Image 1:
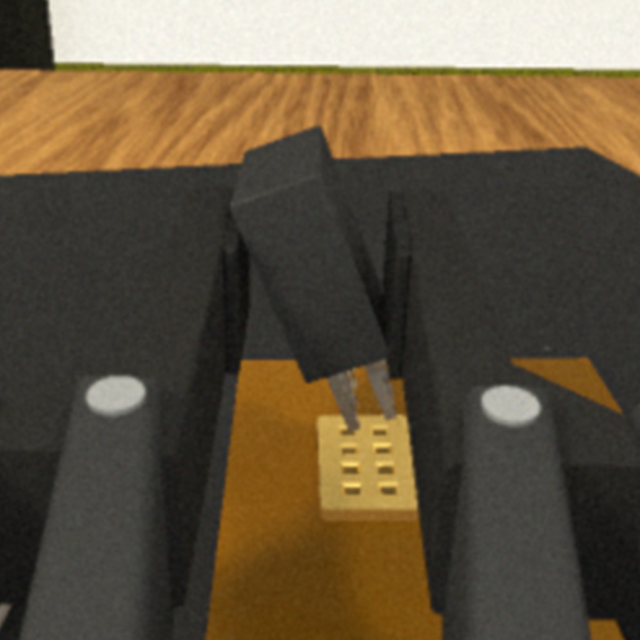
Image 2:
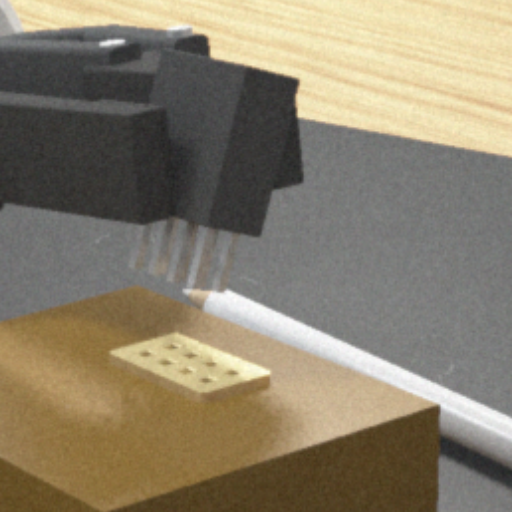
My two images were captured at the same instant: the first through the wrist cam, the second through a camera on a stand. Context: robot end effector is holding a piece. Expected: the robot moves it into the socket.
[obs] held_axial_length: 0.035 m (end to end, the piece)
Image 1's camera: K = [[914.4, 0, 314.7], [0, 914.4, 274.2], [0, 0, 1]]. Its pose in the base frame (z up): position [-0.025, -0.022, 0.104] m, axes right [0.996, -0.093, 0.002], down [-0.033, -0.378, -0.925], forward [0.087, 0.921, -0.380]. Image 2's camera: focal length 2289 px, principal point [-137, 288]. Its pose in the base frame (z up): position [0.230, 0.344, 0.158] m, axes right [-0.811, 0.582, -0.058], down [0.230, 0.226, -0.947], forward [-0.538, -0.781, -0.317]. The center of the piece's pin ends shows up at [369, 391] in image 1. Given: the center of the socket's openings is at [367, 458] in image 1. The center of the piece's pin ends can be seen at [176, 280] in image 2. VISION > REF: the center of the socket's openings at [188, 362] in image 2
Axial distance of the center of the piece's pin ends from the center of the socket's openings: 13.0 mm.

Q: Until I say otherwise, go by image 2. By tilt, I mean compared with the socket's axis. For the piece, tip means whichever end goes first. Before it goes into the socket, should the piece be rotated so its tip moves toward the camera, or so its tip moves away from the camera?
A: It should be rotated so its tip moves away from the camera.
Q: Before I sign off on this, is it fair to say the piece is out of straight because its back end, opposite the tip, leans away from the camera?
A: Yes
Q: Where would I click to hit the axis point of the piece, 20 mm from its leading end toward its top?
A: [206, 157]
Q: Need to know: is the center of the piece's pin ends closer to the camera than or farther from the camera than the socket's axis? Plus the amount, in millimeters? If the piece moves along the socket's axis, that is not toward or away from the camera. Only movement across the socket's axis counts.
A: 2.5 mm farther
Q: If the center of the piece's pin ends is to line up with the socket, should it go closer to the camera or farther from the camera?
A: closer
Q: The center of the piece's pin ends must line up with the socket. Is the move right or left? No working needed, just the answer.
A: right
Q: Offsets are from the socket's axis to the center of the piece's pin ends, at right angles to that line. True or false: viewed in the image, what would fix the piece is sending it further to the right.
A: True
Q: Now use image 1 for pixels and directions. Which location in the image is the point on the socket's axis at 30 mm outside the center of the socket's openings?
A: [372, 269]
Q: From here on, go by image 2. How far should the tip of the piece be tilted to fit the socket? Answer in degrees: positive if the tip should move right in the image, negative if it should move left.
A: +15°
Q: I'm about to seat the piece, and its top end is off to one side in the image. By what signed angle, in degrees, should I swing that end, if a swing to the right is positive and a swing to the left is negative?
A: -15°
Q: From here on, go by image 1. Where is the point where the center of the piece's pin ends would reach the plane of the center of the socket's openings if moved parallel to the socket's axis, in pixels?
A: [367, 470]
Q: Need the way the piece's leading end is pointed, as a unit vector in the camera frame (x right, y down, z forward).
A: [0.34, 0.86, 0.38]
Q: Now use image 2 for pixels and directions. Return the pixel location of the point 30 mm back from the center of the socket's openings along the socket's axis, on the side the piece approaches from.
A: [186, 181]
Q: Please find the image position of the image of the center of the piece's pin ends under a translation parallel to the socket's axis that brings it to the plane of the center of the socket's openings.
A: [177, 356]
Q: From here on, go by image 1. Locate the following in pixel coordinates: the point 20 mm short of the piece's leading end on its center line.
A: [320, 267]
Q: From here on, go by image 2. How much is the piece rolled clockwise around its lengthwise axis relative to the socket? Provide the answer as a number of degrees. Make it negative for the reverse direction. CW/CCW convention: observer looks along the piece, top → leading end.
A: +2
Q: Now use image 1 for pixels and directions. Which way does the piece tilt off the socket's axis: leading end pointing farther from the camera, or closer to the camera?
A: farther
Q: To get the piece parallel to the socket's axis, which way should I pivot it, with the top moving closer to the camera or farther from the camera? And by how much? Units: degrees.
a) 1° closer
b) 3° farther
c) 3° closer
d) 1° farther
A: b
